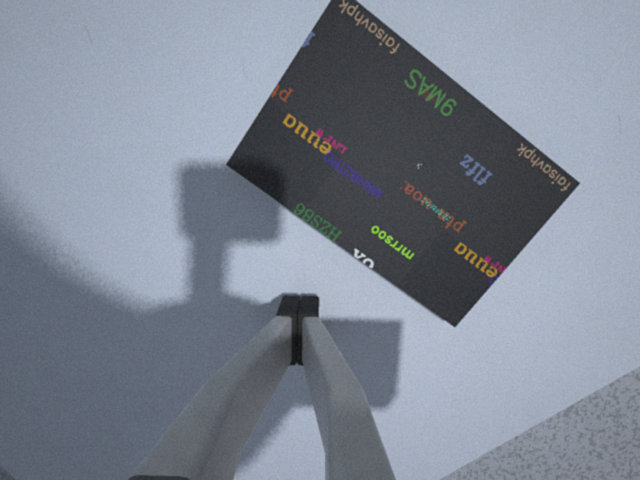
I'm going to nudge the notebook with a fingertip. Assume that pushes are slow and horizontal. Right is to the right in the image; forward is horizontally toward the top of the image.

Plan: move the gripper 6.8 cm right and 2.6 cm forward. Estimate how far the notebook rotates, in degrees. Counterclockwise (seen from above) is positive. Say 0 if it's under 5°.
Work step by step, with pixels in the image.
The push goes from (300, 318) to (437, 270).
In the image, it goes mostly right.
The center of mass is at (399, 174).
The push's line passes below the center of mass.
Pushing right, below the center of mass, turns it counterclockwise.
Answer: 22
